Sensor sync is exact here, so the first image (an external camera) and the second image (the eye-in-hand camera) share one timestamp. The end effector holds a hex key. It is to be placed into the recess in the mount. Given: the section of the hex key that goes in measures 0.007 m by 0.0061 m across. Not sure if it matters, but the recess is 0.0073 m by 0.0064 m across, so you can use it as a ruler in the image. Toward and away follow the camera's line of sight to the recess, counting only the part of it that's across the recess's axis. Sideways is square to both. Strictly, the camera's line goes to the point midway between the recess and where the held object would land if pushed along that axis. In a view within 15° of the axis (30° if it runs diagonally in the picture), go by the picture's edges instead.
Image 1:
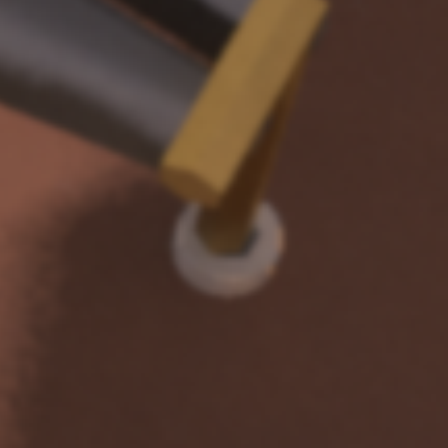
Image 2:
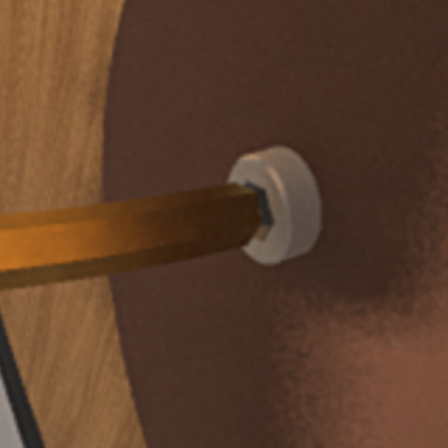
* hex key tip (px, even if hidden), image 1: (222, 231)
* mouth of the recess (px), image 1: (230, 233)
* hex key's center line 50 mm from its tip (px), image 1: (277, 30)
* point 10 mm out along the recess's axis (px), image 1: (245, 191)
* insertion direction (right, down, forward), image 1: [0.01, 0.35, 0.94]
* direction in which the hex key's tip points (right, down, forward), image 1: [0.09, 0.23, 0.97]
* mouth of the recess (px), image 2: (255, 211)
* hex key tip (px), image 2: (244, 213)
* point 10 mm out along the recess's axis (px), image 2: (172, 235)
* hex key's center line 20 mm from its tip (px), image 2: (68, 244)
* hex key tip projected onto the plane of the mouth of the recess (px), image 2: (262, 207)
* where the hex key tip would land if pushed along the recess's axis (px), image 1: (219, 240)
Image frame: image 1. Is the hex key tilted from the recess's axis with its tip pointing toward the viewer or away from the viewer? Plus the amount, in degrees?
away, 8°
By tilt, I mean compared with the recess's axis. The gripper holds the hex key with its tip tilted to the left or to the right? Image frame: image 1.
The tip is tilted to the right.
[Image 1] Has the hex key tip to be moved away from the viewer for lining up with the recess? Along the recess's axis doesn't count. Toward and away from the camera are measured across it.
yes
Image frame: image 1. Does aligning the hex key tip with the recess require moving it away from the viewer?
yes
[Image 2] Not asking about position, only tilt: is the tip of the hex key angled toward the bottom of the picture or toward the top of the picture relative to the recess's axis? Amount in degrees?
down, 4°
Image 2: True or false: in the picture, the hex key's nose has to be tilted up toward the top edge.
True
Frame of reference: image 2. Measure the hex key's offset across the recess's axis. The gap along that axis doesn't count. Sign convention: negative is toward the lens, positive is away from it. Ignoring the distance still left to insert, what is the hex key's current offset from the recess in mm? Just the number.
-1.6
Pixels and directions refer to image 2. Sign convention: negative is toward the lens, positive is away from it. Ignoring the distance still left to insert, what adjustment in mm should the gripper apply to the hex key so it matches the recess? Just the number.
1.6
